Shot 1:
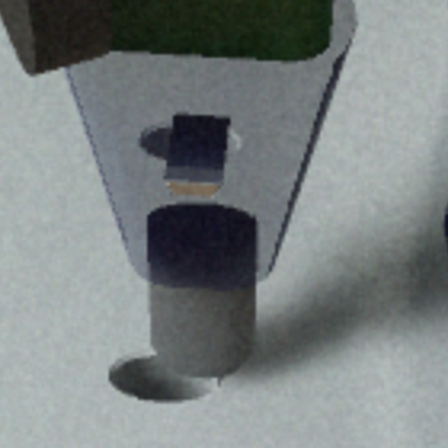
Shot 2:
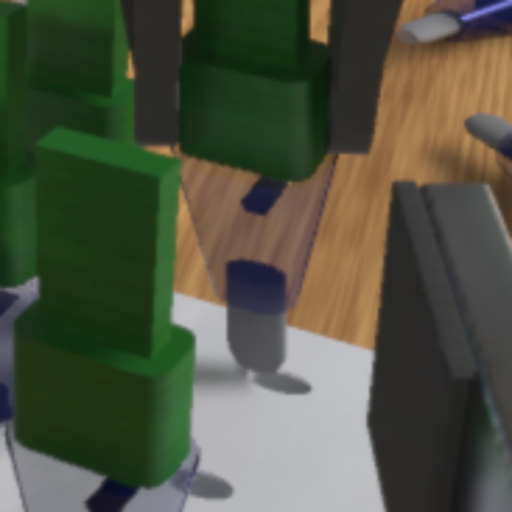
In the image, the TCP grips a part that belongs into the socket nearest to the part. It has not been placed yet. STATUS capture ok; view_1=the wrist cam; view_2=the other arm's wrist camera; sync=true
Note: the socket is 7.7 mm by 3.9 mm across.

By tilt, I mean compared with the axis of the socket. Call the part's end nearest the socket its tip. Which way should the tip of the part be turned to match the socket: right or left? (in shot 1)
Right
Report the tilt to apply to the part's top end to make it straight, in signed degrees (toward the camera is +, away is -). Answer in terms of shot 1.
+10°
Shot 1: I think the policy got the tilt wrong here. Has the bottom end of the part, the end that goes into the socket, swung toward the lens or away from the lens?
toward
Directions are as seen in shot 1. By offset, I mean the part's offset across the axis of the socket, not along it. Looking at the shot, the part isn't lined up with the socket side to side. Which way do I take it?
Left
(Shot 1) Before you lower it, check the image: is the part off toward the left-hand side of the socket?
No
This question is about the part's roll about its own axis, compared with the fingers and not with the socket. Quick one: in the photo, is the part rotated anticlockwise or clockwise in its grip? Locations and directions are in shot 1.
It's rotated clockwise in its grip.
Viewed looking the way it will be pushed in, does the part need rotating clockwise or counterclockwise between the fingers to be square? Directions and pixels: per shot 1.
counterclockwise
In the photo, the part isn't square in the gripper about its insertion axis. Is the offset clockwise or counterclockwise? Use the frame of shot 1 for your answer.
Clockwise
